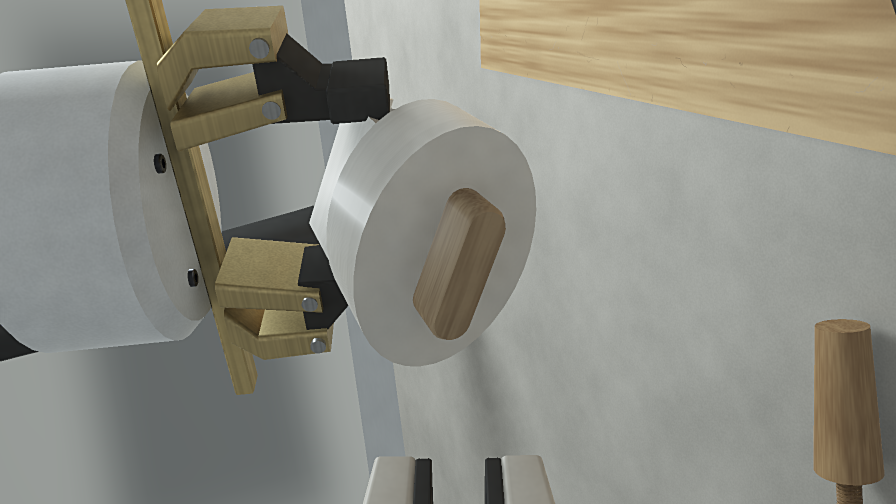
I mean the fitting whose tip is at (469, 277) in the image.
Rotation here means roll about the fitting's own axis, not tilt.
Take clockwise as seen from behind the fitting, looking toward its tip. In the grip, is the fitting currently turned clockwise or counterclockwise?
Counterclockwise

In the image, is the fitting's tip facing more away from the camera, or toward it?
Toward

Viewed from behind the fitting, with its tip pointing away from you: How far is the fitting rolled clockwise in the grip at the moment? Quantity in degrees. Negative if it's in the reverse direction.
-27
